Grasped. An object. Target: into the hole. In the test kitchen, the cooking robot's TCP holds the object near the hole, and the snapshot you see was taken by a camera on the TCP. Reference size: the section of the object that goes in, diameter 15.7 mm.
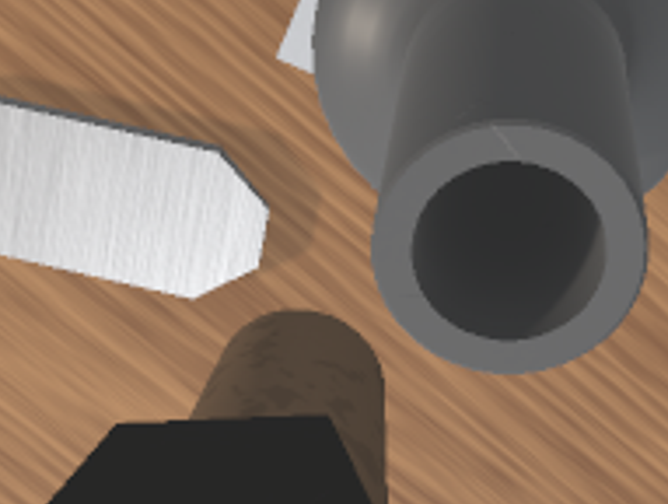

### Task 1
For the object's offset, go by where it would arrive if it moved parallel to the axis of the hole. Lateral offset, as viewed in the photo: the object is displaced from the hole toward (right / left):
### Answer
Left
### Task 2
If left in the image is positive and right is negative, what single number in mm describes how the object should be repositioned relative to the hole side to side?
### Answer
-14.6 mm
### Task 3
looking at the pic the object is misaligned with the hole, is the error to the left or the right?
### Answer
to the left
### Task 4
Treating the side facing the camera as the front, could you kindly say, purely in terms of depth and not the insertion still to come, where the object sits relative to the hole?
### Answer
Behind it
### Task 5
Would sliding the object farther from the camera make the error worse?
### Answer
Yes
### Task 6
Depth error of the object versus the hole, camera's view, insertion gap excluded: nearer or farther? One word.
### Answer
farther
